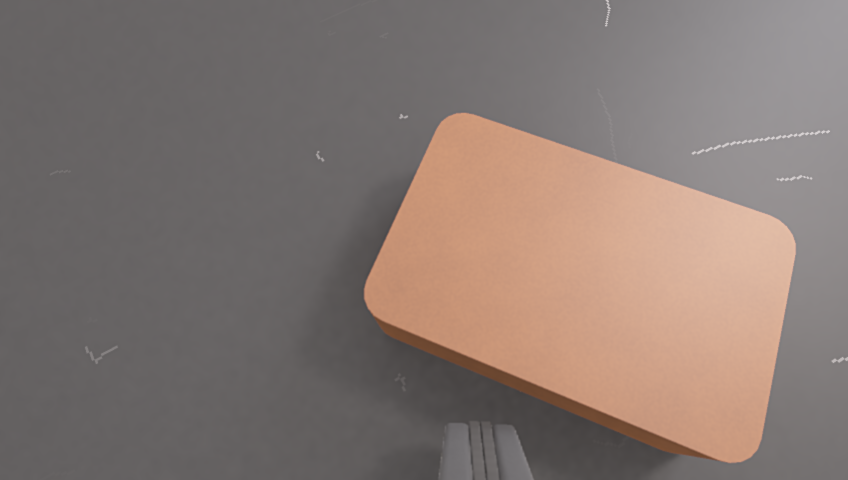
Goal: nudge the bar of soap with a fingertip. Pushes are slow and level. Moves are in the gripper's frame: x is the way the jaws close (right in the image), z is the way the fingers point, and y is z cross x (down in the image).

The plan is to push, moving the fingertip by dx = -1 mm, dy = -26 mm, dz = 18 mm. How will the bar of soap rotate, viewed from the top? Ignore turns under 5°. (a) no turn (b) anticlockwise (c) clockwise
c
